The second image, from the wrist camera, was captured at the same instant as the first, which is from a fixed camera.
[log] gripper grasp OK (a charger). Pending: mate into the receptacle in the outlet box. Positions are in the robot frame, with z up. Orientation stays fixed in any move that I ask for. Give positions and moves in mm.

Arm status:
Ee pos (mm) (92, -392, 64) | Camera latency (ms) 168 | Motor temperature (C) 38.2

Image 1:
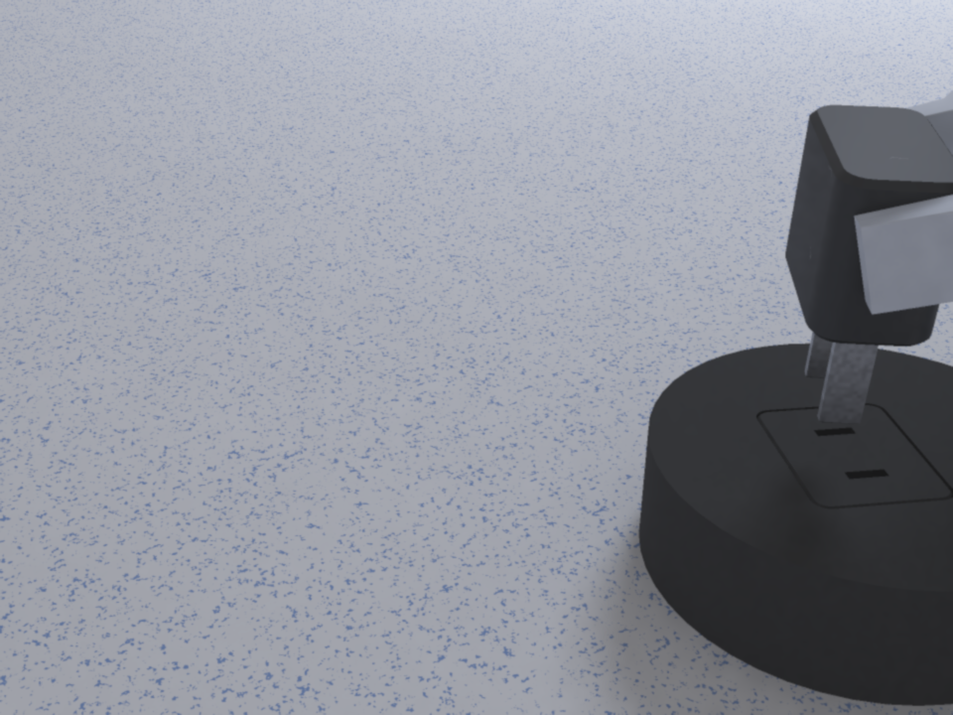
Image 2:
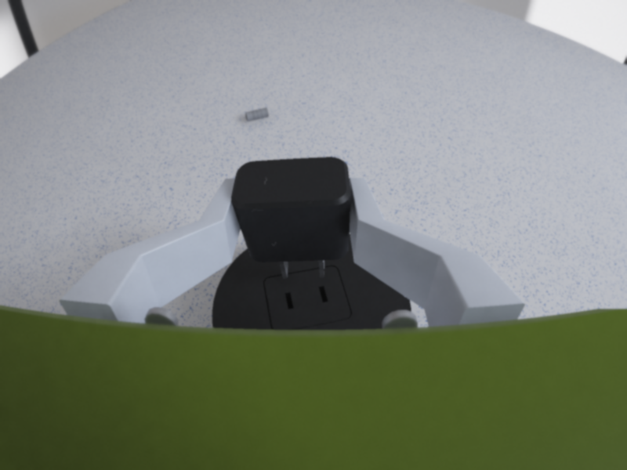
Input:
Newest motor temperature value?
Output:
38.2 C
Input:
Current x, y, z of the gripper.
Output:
(92, -392, 64)
